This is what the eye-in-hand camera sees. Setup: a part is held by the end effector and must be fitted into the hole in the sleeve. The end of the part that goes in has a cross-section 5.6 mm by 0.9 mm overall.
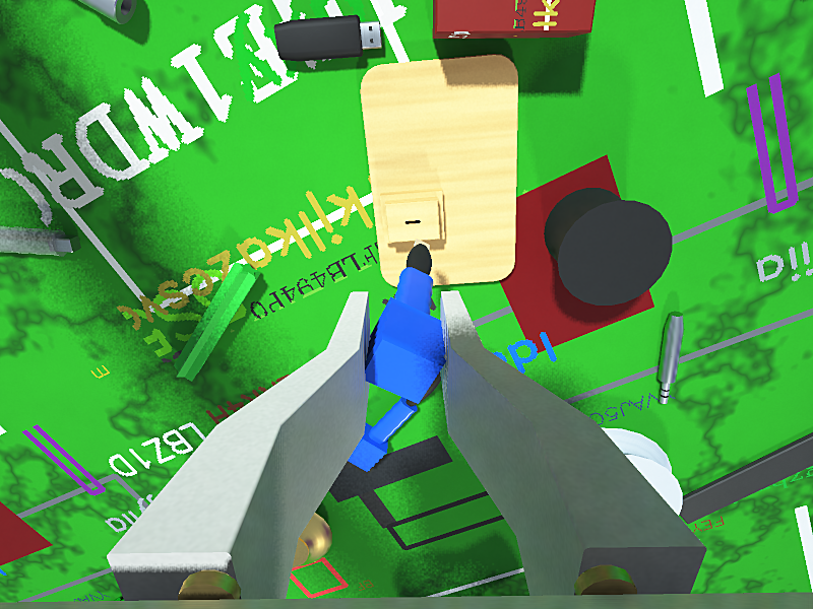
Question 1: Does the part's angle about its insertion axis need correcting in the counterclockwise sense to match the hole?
Yes.
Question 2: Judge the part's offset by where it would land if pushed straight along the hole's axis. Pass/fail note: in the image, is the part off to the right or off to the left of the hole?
Off to the right
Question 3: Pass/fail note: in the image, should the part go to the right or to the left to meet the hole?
To the left
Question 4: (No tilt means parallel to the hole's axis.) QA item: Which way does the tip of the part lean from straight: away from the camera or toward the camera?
The tip leans 3° toward the camera.
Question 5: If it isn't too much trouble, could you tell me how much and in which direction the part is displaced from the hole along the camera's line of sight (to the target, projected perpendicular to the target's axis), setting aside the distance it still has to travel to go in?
1 mm away from the camera
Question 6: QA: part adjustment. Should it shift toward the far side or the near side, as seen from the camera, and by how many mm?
Near side, 1 mm
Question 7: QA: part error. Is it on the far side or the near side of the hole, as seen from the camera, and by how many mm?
Far side, 1 mm
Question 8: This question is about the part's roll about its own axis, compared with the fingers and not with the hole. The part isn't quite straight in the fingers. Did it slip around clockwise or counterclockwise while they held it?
It slipped around clockwise, 26 degrees.
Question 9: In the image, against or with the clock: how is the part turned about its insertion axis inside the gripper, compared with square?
with the clock
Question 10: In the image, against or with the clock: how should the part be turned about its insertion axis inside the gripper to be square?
against the clock
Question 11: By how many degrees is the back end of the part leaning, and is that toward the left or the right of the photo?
4°, toward the left.
